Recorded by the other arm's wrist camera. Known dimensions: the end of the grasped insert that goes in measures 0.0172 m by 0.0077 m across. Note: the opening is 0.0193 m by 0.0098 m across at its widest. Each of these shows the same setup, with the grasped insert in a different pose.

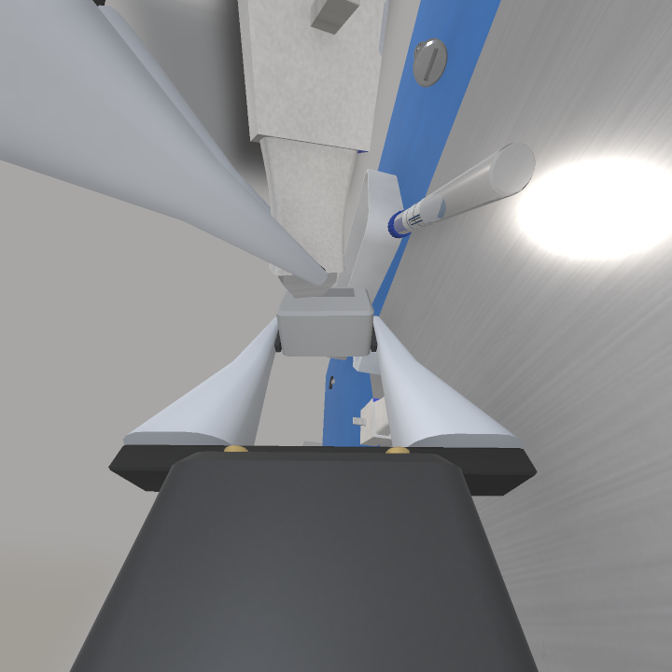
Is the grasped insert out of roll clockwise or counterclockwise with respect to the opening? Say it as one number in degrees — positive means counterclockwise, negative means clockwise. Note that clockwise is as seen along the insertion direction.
24
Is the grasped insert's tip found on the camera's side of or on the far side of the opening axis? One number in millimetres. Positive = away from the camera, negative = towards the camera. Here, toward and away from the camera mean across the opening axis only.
-23.8
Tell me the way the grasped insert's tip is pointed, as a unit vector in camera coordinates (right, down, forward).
[-0.07, 0.83, 0.55]

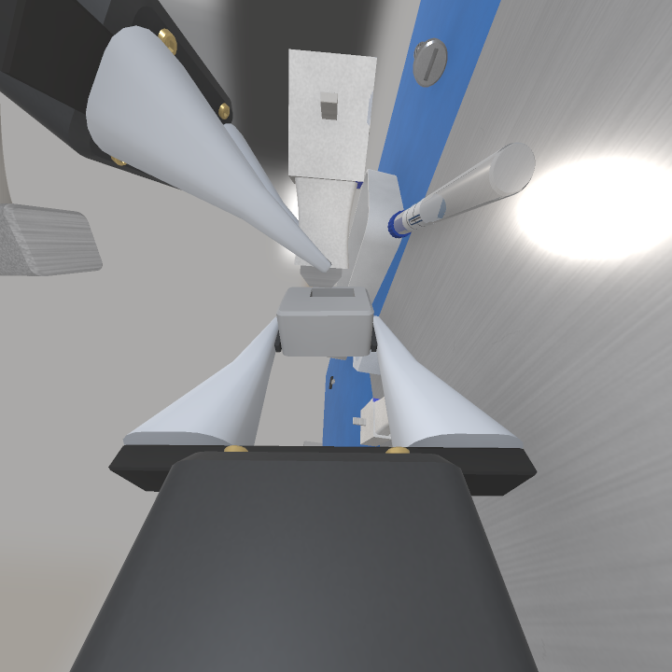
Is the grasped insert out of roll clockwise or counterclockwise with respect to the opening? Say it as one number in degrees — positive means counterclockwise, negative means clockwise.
0
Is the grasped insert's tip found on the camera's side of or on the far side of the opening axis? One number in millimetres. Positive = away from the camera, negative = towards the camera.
0.3
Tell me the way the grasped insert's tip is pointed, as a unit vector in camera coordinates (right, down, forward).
[-0.07, 0.92, 0.38]

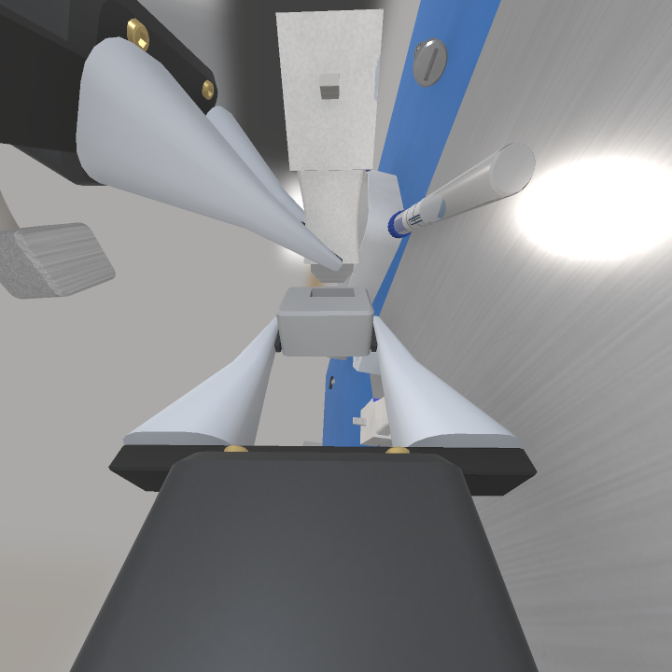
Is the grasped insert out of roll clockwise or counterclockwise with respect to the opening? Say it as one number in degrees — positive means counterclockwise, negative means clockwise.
0
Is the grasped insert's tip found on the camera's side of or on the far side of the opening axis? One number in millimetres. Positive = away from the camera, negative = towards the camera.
0.0
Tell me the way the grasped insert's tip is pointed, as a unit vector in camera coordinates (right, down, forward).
[0.01, 0.84, 0.55]
